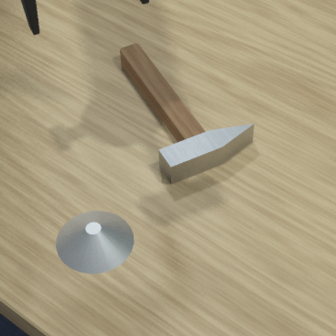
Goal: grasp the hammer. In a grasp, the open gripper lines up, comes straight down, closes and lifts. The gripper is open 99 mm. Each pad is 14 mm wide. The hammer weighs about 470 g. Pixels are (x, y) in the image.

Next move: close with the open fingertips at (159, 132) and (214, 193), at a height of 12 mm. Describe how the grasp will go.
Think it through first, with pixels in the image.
Way in: clear.
The fingers overlap it by 14 mm from their tips.
Width at the pads: 26 mm
Once gripped, the pads press on it head-on.
Weight: about 470 g
Center of mass: (197, 147), 21 mm horizontally from the middle of where it's gripped
The pads can hold that.
Answer: It's held firmly, and lifts cleanly.
